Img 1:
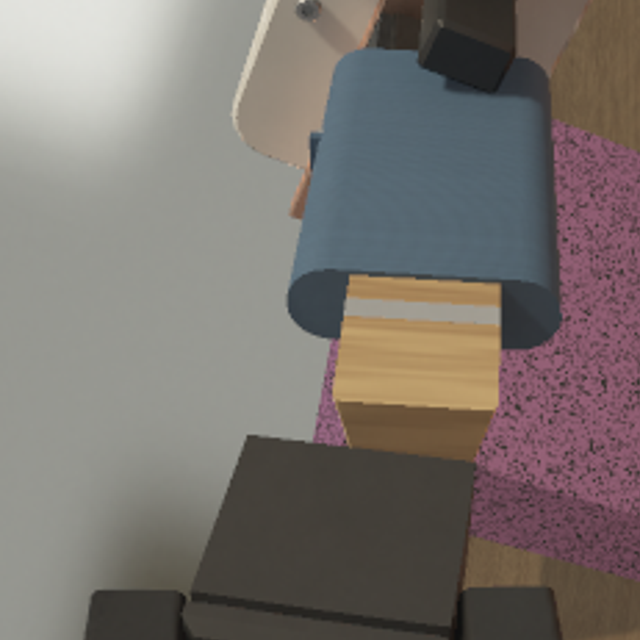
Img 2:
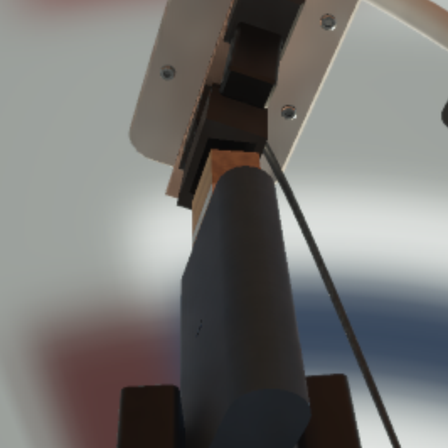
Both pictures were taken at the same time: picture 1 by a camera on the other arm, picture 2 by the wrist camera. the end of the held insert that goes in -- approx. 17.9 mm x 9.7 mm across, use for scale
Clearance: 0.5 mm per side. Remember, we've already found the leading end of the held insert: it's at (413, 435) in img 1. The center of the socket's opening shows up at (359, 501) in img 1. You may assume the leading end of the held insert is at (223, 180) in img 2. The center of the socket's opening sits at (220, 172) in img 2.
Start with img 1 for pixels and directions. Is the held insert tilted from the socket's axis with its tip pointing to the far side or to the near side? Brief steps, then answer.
Tip at (413, 435)
50 mm back along its center line: (434, 173)
If it were straight, that would be at (461, 209)
The difference has a component of 30.8 px to the near side
At about 6.22 px/mm, that's 30.8 / 6.22 = 5.0 mm
Its rear end leans asin(5.0 / 50) = 6° that way, so its tip points to the far side
Answer: far side
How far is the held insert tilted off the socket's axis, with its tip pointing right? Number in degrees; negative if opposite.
5
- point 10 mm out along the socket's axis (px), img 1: (375, 439)
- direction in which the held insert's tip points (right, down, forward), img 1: [-0.10, 0.69, -0.72]
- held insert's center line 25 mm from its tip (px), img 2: (227, 252)
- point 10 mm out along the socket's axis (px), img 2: (218, 192)
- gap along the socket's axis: 11.7 mm
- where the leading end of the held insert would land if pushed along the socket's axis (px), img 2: (225, 157)
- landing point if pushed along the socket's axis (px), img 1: (397, 507)
